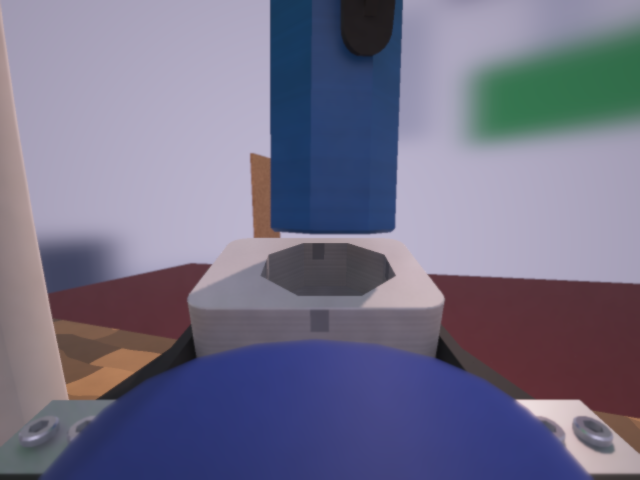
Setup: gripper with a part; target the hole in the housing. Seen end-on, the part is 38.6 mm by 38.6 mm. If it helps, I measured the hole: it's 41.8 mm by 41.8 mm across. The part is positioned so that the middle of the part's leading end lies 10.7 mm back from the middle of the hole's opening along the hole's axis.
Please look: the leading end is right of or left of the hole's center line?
Right
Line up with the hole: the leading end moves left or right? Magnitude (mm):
Left, 0.9 mm
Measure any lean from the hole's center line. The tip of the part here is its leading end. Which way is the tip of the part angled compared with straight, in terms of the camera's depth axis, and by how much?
Toward the camera, 15°
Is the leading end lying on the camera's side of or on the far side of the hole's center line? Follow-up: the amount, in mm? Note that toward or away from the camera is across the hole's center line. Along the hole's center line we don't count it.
Far side, 3.6 mm
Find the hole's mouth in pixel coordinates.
[327, 264]
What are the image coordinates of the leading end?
[330, 230]
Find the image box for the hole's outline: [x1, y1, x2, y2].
[261, 242, 394, 295]
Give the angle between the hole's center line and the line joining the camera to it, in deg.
66°
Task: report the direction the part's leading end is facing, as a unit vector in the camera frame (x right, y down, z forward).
[-0.01, 1.00, 0.09]
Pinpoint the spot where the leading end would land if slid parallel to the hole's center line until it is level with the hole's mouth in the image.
[330, 260]
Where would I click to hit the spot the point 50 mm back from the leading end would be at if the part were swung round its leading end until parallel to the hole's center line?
[333, 59]
